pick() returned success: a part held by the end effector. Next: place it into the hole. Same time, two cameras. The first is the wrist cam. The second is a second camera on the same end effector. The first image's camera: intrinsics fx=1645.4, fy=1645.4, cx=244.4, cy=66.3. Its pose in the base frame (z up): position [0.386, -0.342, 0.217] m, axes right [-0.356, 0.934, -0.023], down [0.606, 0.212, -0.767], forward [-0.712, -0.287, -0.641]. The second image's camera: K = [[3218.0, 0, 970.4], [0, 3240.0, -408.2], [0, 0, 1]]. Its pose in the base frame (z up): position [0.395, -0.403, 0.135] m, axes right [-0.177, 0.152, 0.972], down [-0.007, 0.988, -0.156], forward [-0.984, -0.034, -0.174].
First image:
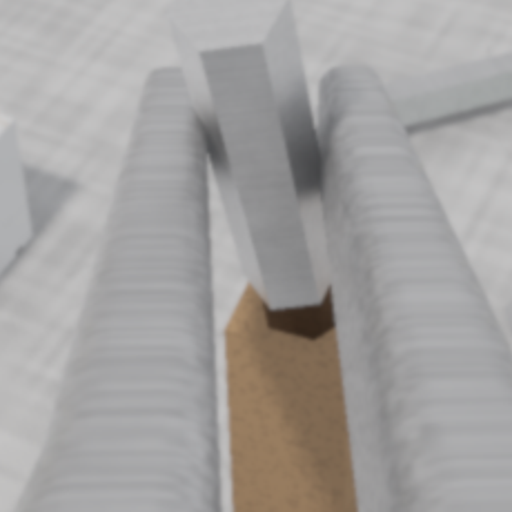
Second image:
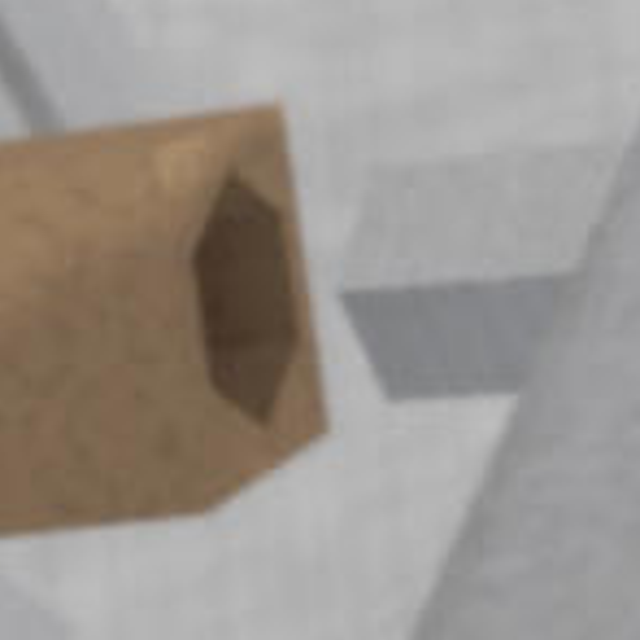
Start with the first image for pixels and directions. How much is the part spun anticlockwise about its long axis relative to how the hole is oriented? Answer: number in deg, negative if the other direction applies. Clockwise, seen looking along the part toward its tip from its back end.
23

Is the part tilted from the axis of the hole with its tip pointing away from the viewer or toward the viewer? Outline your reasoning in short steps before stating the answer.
Tip at (292, 268)
30 mm back along its center line: (255, 119)
If it were straight, that would be at (290, 53)
The difference has a component of 55.4 px toward the viewer
At about 6.87 px/mm, that's 55.4 / 6.87 = 8.1 mm
Its back end leans asin(8.1 / 30) = 16° that way, so its tip points away from the viewer
Answer: Away

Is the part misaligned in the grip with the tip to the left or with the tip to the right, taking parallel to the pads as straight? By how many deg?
Right, 10°

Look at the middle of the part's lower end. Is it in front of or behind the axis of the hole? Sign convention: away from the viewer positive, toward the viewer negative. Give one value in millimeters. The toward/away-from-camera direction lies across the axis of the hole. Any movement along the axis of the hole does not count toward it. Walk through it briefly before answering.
The first image: tip at (292, 268), hole at (305, 304)
The second image: tip at (419, 276), hole at (247, 298)
Let g be the gap along the axis, d the offset away from the first image's camera, and s the offset to the right in the first image
s ≈ -1.4 mm
In the first image it looks 3.9 mm out along the axis: 0.67 g + 0.74 d = 3.9
In the second image it looks 6.8 mm out along the axis: 0.91 g + 0.36 d + 0.19 s = 6.8
Solving: g = 8.8 mm, d = -2.7 mm
Answer: -2.7

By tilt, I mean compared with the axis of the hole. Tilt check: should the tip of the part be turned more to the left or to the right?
left
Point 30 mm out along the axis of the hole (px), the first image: (305, 104)
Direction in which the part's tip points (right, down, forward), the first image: [0.14, 0.56, 0.82]
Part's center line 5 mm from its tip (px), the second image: (519, 268)
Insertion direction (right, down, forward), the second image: [-0.97, 0.16, 0.17]
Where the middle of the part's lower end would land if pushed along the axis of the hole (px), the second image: (216, 302)
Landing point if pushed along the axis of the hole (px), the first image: (292, 322)

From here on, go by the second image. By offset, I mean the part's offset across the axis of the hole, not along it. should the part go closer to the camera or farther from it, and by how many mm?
farther from the camera, 3.1 mm
